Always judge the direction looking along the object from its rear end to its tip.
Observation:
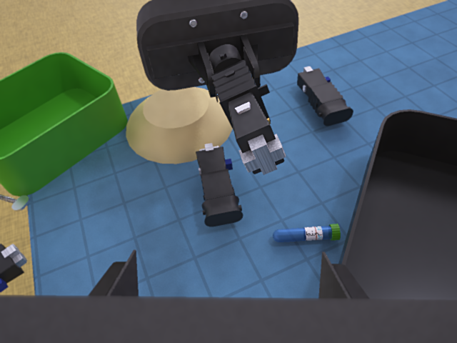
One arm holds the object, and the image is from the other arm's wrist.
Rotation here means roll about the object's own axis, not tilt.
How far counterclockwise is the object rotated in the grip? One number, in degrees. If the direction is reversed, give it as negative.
-16.7
